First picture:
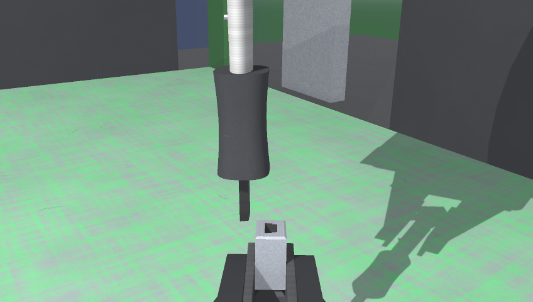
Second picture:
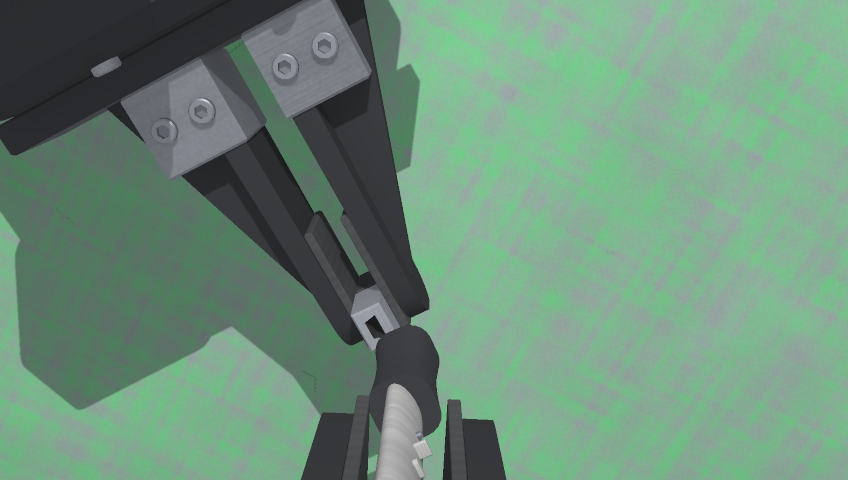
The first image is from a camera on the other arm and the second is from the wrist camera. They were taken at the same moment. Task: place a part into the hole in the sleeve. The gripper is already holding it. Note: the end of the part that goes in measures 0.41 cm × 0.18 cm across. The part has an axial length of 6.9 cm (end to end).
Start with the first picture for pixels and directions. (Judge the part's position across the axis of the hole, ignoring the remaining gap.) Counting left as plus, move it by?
-5 mm

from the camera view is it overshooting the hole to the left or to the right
to the left

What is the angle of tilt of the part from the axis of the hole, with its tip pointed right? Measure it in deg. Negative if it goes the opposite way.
1

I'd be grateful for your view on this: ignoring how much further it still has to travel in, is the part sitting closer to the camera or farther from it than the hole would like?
farther

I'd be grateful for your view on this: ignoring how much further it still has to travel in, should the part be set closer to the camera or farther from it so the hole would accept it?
closer

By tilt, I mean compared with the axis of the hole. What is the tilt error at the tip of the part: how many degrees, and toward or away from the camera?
2° away from the camera
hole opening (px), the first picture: x=271, y=227
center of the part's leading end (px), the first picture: x=245, y=217
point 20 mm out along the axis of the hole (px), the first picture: x=272, y=131
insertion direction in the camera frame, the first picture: [-0.01, 0.96, 0.28]
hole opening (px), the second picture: x=375, y=328
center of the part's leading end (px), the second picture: x=408, y=333
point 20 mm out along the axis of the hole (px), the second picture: x=367, y=377
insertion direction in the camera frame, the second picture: [0.00, -0.31, 0.95]
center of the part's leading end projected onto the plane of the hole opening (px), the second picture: x=409, y=332
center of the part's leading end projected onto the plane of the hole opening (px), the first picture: x=245, y=220

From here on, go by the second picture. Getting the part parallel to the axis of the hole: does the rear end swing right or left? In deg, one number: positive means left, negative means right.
0

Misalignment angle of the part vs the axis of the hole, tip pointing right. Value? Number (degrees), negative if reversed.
0
